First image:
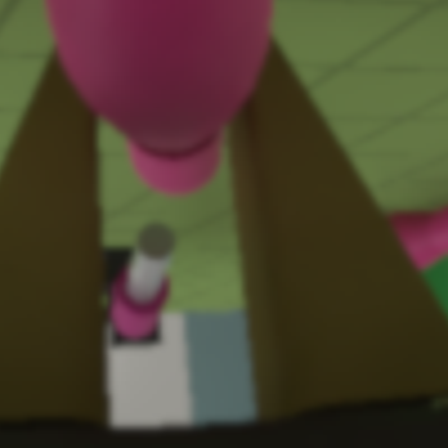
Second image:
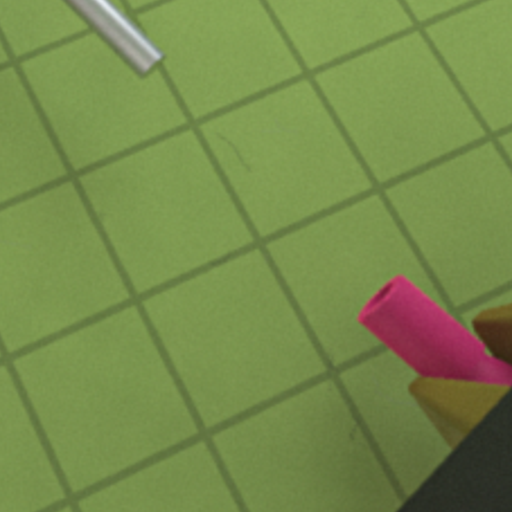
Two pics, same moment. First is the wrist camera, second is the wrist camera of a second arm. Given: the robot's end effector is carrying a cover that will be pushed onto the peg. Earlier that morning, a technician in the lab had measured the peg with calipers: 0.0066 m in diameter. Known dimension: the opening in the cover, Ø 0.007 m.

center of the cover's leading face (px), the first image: (176, 150)
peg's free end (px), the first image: (156, 241)
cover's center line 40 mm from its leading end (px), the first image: (164, 40)
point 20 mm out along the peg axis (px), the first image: (162, 220)
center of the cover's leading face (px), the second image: (379, 297)
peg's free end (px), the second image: (153, 67)
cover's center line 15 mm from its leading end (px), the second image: (448, 357)
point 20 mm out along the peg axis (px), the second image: (230, 143)
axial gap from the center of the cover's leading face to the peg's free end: 57.2 mm
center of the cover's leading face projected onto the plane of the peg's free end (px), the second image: (151, 71)
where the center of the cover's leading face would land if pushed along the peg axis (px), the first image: (155, 230)

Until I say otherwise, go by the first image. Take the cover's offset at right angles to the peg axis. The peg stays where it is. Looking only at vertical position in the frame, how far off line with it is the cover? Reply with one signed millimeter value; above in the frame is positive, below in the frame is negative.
+1.9 mm

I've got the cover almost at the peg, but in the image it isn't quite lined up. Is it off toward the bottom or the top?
top

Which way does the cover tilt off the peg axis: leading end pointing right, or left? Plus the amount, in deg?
right, 5 deg

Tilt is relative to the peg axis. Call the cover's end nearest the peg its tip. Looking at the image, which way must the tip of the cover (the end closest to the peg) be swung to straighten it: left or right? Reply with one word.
left

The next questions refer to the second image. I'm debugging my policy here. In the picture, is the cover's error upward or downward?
Downward

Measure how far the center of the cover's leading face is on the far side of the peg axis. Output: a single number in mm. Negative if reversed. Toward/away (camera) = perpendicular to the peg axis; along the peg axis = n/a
1.7

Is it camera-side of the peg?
No.
